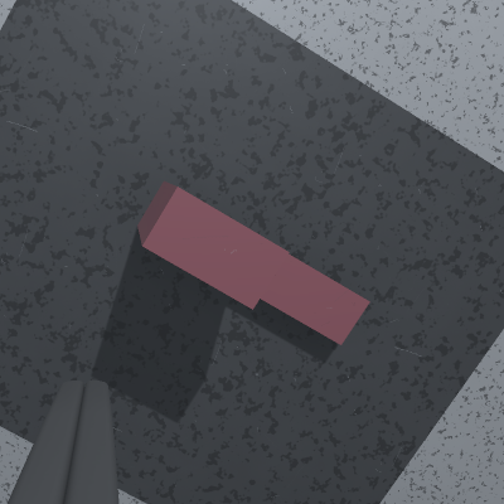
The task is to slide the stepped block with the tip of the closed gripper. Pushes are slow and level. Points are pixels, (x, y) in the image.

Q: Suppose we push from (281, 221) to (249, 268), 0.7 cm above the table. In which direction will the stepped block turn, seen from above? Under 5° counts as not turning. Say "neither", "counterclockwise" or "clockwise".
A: clockwise

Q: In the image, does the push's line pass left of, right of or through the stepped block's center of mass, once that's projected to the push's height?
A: Right of it

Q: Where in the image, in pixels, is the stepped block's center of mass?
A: (222, 248)

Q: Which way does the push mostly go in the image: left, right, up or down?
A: down
